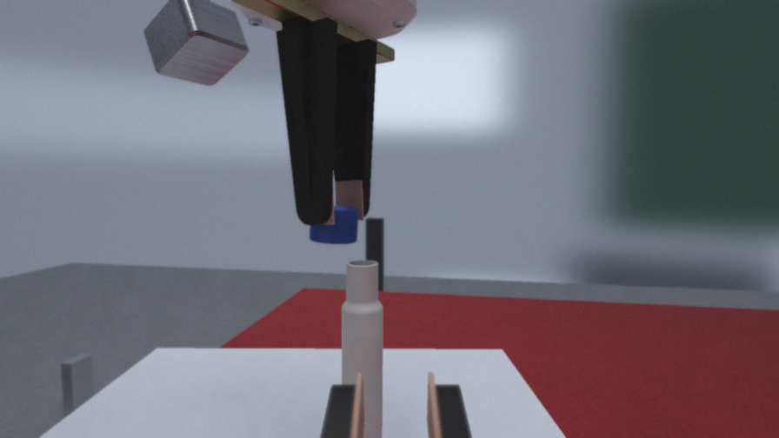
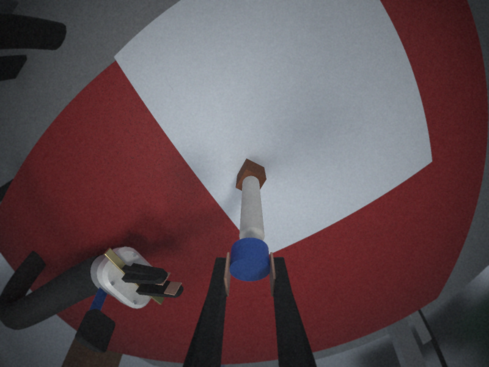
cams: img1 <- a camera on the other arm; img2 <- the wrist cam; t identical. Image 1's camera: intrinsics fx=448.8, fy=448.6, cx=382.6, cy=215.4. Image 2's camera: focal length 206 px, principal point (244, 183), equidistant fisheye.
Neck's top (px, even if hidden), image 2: (252, 256)
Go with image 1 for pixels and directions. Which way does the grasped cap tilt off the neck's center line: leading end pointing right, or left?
Left
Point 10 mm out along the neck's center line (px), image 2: (252, 269)
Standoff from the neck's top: 8.3 mm
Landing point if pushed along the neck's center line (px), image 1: (333, 260)
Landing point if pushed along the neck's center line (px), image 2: (249, 239)
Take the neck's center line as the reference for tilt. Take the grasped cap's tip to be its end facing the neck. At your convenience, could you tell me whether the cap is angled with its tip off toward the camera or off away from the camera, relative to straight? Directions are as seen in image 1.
Away
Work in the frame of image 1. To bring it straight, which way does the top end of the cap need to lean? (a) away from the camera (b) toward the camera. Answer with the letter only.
a
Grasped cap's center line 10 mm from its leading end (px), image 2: (249, 265)
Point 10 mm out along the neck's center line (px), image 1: (362, 237)
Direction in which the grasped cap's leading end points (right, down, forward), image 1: [-0.07, 0.99, 0.12]
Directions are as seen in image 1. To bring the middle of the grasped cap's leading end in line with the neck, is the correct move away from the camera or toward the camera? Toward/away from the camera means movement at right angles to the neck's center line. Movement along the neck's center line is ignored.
Toward
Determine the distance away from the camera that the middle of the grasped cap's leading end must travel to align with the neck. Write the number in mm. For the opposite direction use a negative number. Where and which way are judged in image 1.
-6.4
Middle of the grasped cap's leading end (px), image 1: (333, 239)
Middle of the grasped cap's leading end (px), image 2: (249, 250)
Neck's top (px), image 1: (362, 263)
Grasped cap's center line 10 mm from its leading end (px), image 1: (334, 215)
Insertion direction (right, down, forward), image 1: [-0.01, 1.00, 0.08]
